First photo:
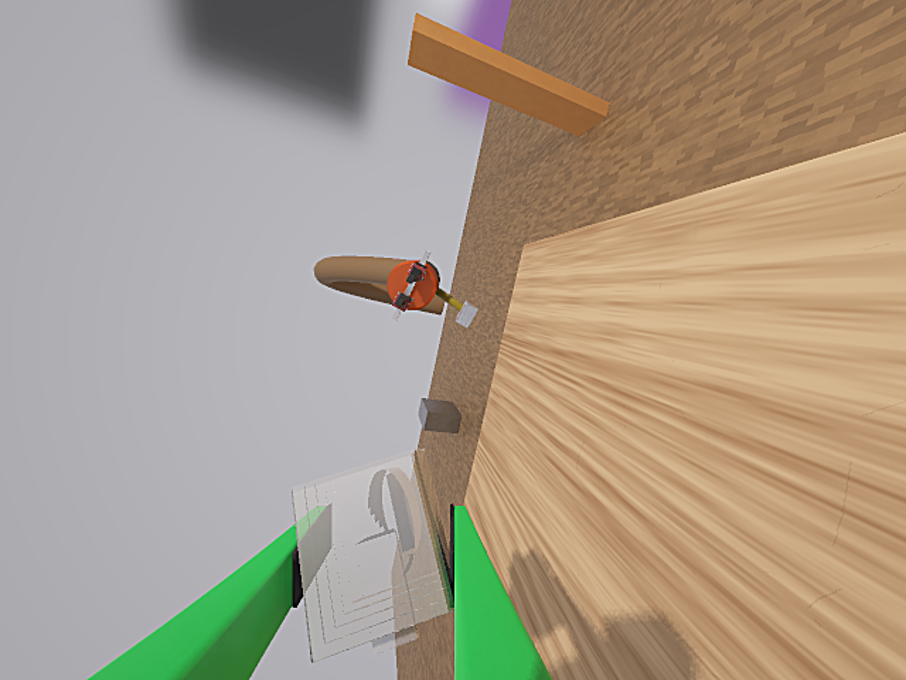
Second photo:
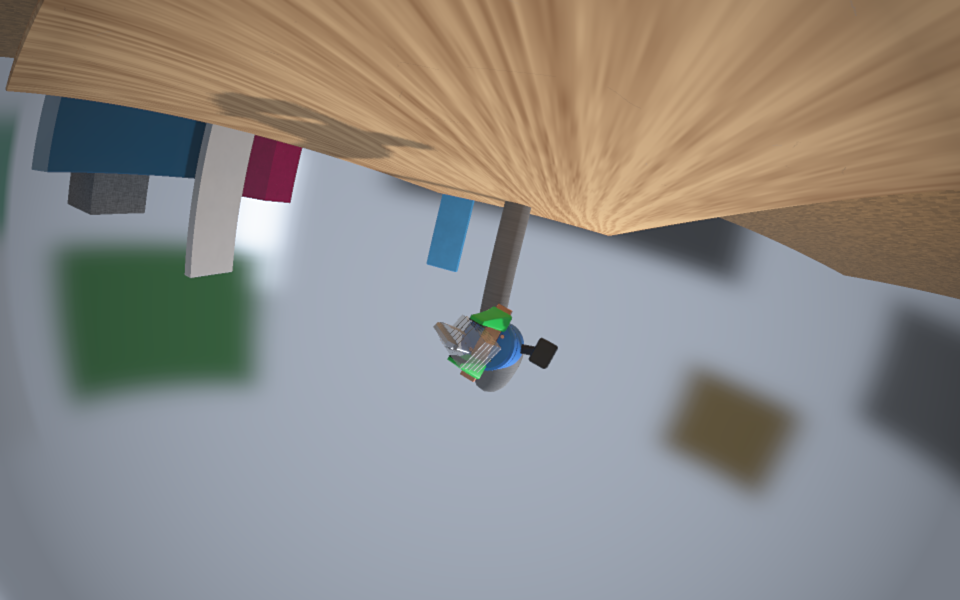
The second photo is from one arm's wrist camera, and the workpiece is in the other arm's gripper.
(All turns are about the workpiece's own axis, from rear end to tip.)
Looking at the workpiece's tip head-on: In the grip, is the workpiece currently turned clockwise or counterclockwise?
Clockwise
